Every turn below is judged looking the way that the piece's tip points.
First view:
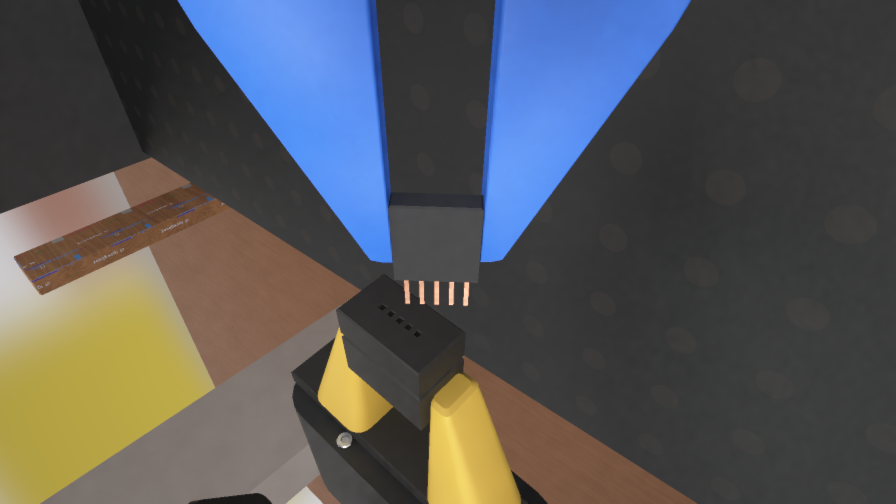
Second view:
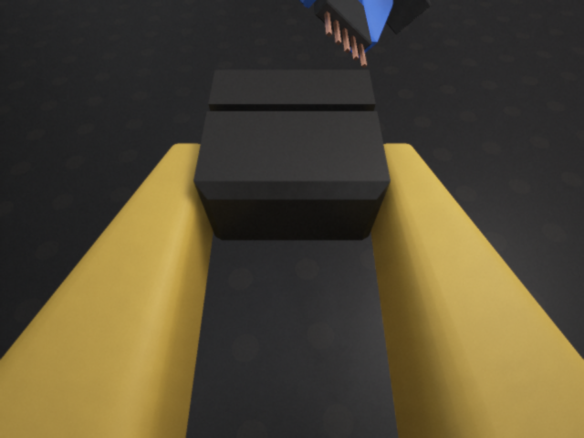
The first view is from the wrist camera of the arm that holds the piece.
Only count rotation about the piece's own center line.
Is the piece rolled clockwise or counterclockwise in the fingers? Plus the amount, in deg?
clockwise, 3°
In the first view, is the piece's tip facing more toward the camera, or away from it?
away
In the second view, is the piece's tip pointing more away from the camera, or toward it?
toward
